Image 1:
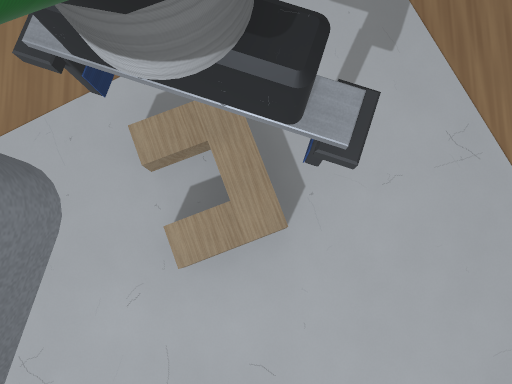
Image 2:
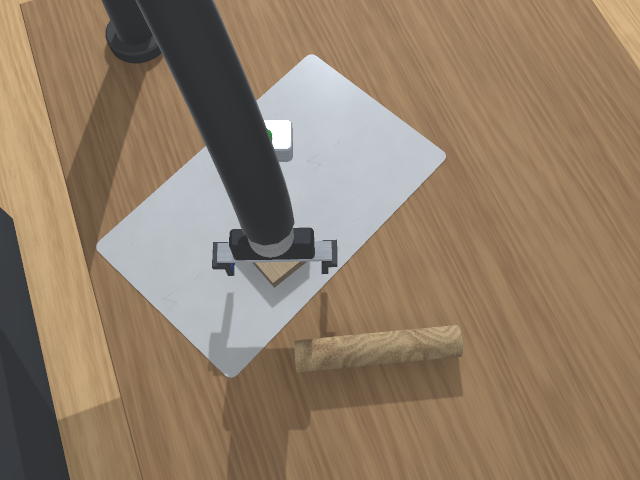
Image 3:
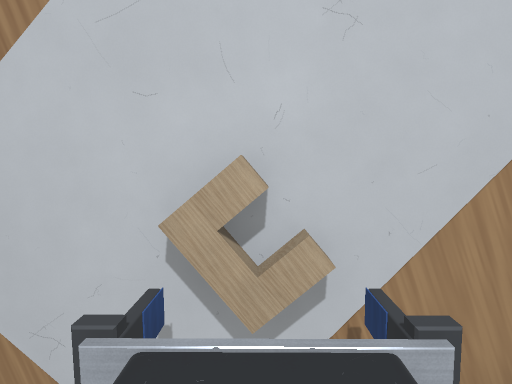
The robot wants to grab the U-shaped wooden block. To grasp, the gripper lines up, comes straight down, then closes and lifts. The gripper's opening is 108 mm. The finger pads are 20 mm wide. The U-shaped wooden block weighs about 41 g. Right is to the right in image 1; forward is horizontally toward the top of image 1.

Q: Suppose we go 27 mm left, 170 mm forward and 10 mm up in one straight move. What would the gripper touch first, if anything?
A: The wooden rod
